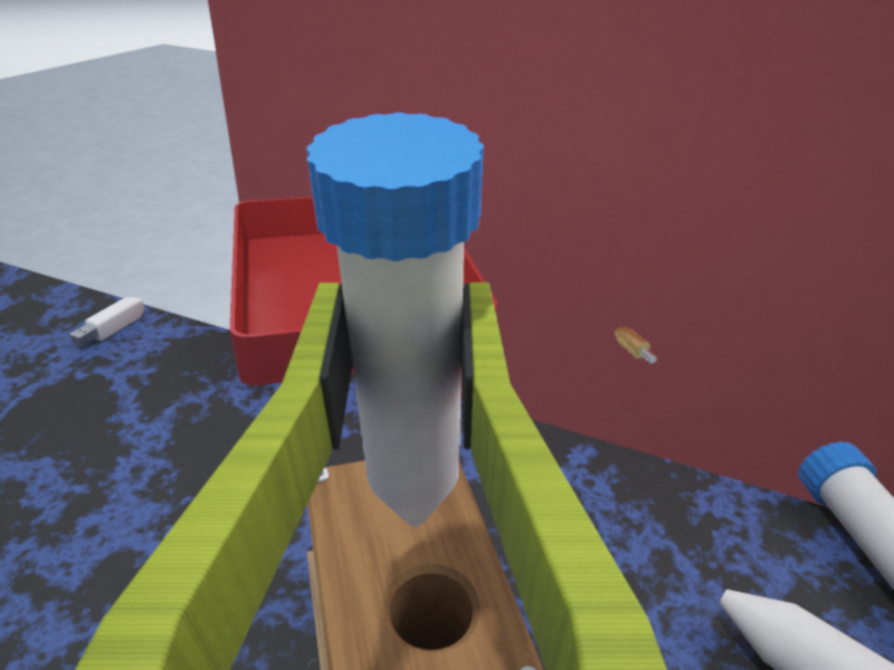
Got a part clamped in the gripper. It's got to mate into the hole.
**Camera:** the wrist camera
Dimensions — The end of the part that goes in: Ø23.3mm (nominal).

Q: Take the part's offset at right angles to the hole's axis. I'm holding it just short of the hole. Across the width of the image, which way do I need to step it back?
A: To the right.
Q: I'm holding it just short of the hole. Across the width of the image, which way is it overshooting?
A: To the left.
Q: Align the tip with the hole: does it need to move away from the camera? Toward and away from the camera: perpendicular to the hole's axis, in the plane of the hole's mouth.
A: no
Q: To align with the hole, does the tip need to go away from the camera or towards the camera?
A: towards
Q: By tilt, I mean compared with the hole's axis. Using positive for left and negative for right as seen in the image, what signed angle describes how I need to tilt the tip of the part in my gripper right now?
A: 2°
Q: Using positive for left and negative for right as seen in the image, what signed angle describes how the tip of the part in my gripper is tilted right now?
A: -2°
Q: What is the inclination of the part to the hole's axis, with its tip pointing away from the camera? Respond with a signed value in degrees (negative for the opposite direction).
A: 6
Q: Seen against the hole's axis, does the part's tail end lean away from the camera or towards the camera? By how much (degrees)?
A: towards, 6 degrees
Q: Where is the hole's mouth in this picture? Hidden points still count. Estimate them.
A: (431, 605)
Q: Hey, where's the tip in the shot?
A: (415, 517)
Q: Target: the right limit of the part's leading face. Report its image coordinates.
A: (426, 517)
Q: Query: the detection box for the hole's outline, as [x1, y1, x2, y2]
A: [389, 569, 473, 646]
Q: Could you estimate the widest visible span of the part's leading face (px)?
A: 21 px
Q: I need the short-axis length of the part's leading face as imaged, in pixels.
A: 18 px
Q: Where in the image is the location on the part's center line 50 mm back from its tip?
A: (408, 388)
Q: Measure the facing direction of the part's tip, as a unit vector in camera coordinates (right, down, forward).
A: [0.00, 0.76, 0.65]
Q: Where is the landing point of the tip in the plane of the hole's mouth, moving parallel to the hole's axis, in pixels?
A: (414, 584)
